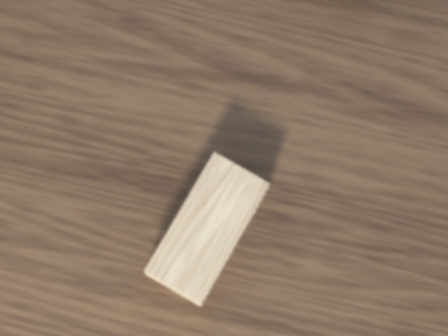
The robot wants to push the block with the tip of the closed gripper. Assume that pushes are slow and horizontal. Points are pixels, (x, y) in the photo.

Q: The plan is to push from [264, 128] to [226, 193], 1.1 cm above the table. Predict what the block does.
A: It slides along with almost no turn.
